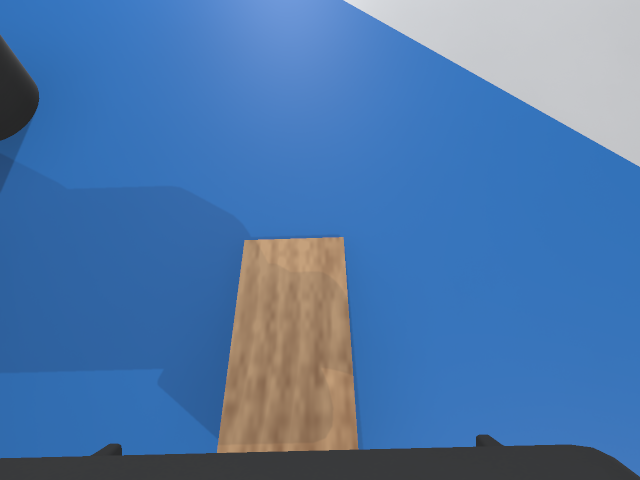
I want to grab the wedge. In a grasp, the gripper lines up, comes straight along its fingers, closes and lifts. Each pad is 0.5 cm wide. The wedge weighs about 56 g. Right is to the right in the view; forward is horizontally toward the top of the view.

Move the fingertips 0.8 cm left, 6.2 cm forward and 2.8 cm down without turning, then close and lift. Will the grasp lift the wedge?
No.
